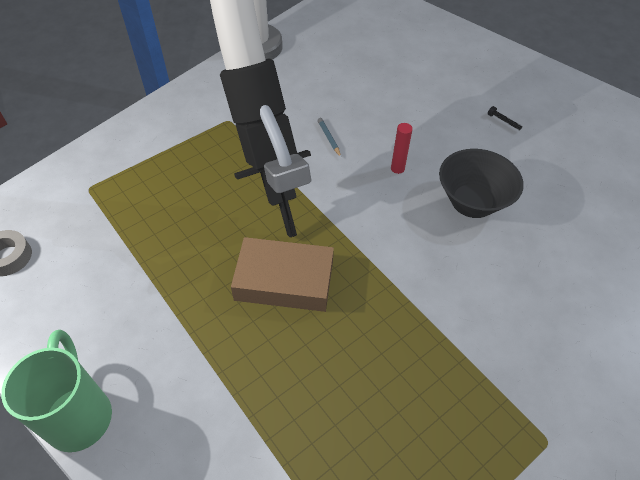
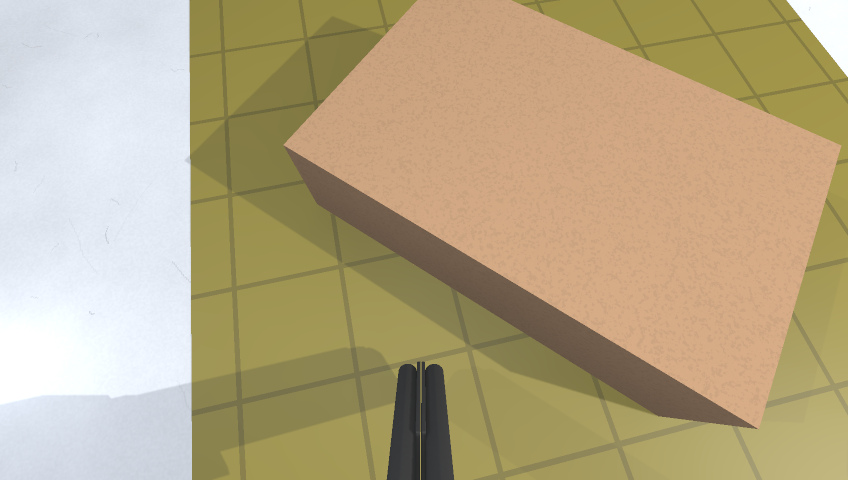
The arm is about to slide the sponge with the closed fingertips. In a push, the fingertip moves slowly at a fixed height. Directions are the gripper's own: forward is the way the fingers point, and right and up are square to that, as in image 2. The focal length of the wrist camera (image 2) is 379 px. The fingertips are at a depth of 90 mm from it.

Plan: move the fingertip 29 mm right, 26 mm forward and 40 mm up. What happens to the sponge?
It slides along with almost no turn.

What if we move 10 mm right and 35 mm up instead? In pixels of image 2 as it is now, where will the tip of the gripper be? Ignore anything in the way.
(466, 241)
